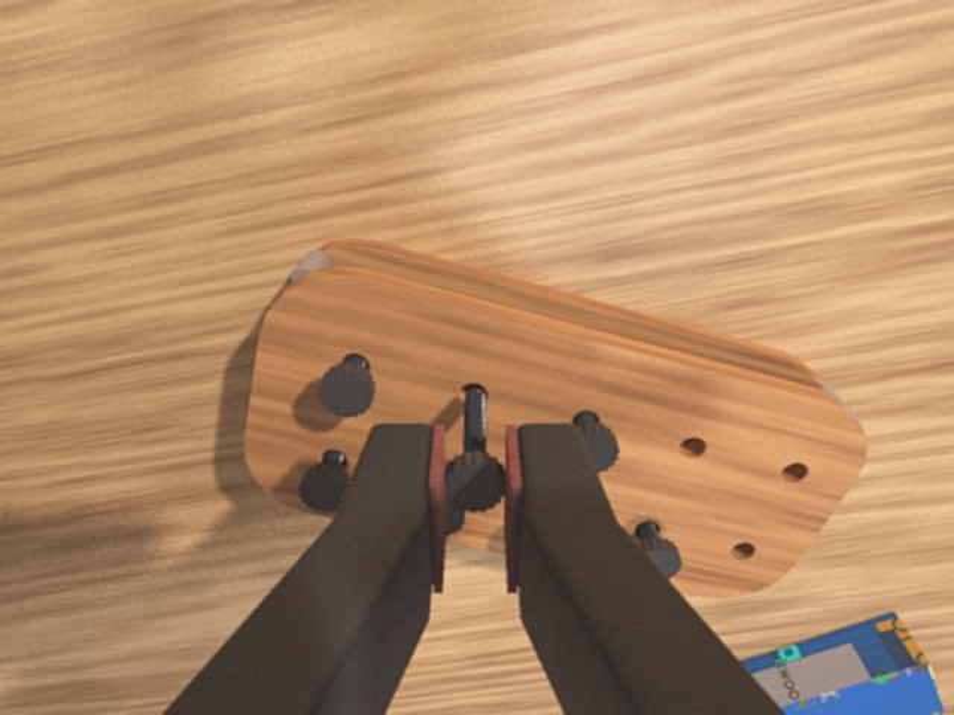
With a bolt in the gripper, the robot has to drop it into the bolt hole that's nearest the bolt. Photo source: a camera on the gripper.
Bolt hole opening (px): (472, 395)
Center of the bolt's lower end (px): (475, 397)
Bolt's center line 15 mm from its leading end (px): (474, 446)
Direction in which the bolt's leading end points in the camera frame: [0.00, -0.48, 0.88]
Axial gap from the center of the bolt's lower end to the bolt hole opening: 3 mm
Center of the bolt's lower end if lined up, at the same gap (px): (472, 405)
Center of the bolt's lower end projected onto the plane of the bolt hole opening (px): (475, 388)
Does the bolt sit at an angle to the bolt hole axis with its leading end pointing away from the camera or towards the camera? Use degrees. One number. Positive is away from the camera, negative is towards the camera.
0
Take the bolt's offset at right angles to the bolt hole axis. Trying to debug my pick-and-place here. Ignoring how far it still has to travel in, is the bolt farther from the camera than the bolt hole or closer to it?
Closer
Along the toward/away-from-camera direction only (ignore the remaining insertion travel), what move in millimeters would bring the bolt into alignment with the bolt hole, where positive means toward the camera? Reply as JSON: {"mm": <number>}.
{"mm": -2}
